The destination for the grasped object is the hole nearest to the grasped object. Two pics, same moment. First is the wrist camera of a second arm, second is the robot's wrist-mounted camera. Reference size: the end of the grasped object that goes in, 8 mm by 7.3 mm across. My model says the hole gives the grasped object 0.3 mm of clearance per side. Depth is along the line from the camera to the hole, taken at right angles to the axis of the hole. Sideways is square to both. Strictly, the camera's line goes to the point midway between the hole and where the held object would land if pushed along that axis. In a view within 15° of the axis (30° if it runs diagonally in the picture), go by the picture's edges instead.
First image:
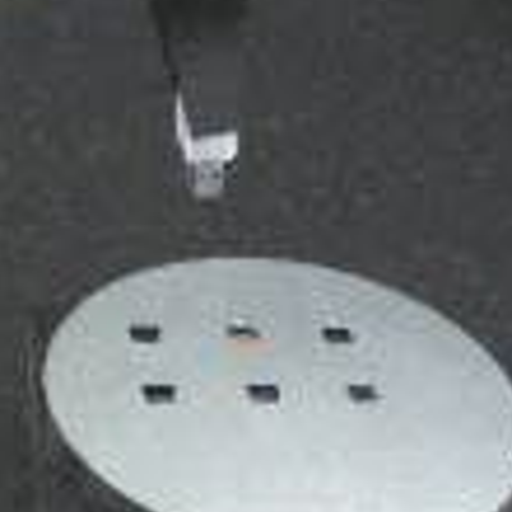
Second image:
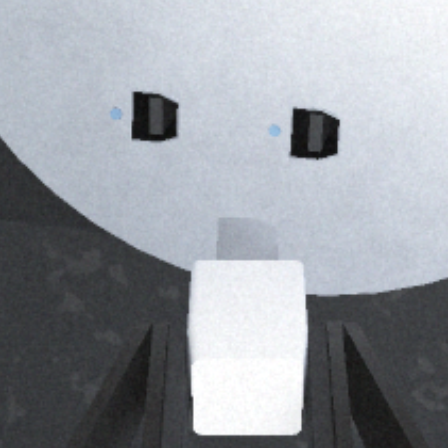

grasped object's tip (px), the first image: (204, 187)
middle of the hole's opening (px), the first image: (159, 393)
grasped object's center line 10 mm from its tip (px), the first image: (204, 152)
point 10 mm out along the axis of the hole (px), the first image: (162, 361)
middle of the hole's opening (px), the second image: (314, 134)
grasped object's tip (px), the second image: (247, 245)
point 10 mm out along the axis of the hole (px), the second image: (305, 155)
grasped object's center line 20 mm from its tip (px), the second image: (247, 335)
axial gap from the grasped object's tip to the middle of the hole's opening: 59 mm
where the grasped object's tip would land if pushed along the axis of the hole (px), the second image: (314, 101)
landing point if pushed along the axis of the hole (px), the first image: (180, 392)

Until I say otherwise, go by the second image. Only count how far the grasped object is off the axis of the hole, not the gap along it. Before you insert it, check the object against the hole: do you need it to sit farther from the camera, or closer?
Farther

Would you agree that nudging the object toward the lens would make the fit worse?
Yes

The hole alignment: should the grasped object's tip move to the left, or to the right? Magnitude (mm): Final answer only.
right, 2 mm

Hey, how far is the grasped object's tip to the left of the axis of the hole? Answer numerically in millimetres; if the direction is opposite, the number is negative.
+2

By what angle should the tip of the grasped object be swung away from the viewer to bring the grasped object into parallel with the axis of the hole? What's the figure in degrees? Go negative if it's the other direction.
+2

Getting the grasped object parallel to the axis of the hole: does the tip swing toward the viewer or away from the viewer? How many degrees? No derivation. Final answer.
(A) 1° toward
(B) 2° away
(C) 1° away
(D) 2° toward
B

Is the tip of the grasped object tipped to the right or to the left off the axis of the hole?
left

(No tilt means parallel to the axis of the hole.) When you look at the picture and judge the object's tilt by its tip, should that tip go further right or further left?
The tip should go further right.

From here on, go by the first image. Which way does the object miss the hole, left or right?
right

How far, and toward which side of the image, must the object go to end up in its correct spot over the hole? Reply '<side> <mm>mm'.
left 6mm
